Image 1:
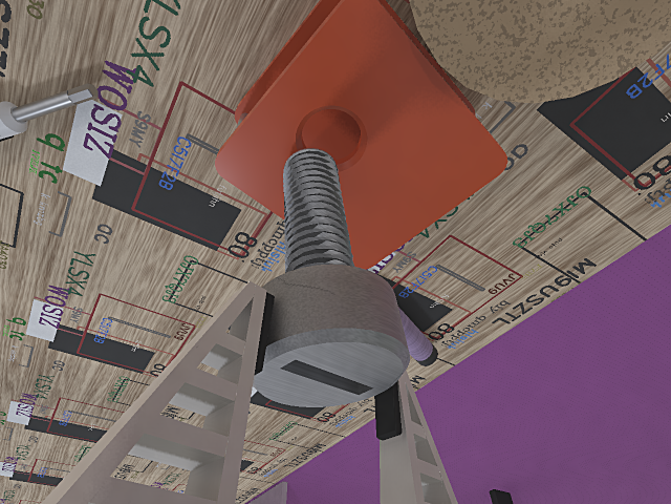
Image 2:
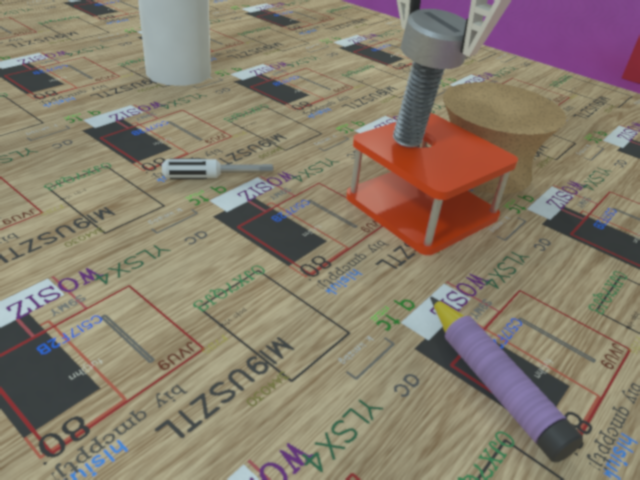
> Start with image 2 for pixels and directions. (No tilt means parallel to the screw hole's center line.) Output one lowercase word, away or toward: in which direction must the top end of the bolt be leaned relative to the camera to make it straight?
away

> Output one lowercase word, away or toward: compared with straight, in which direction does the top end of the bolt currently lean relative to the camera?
toward

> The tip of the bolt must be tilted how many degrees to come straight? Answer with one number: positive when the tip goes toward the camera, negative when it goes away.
+6°

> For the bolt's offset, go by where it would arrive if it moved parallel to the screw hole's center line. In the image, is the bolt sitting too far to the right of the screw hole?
No

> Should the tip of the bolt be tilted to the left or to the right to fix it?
The tip should be tilted to the right.

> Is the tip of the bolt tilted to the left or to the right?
The tip is tilted to the left.

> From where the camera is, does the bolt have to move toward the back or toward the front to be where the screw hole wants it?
back
